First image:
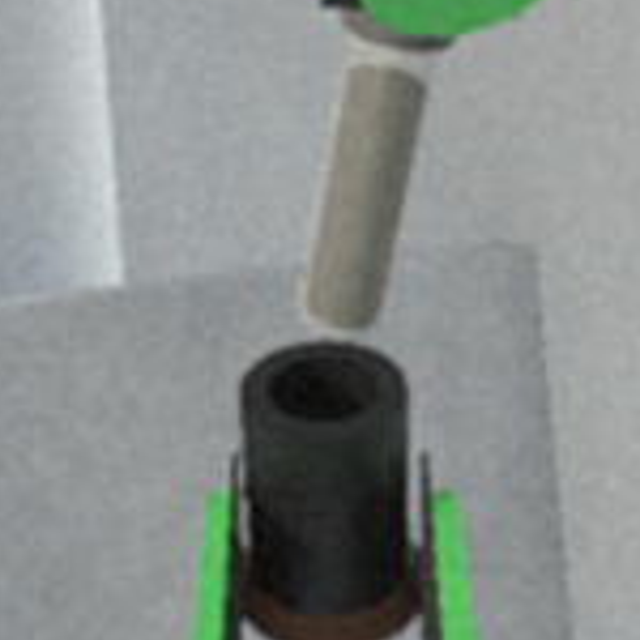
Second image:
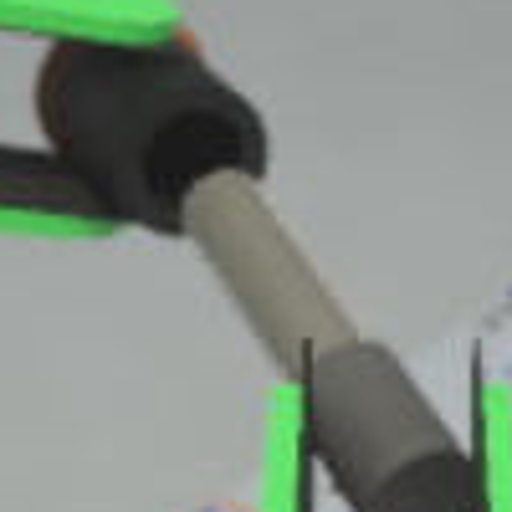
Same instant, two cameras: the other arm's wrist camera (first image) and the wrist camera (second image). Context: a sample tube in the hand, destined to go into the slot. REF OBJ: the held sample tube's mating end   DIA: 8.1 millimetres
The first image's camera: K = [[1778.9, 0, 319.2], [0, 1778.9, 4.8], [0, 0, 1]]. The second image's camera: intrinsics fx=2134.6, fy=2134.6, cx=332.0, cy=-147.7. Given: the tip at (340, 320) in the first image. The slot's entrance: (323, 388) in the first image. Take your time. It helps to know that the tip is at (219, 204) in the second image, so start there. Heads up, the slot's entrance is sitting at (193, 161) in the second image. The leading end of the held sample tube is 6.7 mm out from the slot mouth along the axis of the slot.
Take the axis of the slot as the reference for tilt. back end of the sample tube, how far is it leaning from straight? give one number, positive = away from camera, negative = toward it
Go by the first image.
+4.8°
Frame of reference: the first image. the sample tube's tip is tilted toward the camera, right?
yes
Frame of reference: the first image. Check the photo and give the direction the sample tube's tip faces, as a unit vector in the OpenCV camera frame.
[-0.17, 0.94, 0.31]
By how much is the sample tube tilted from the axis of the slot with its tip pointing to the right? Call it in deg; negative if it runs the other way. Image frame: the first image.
-11.8
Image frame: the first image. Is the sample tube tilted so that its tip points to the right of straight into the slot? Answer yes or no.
no
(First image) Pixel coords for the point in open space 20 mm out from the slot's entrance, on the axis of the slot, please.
(316, 192)
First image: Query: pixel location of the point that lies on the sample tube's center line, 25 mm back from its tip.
(392, 59)
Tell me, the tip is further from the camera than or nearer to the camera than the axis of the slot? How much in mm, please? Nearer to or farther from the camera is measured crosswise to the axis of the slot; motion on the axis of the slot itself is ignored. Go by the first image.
Further, 0.6 mm
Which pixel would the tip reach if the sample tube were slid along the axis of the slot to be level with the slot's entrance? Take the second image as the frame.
(194, 179)
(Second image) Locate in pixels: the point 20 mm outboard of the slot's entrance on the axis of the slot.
(272, 239)
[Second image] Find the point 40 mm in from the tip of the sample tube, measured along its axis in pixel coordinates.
(414, 489)
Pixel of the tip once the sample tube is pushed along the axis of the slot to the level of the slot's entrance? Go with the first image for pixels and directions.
(342, 383)
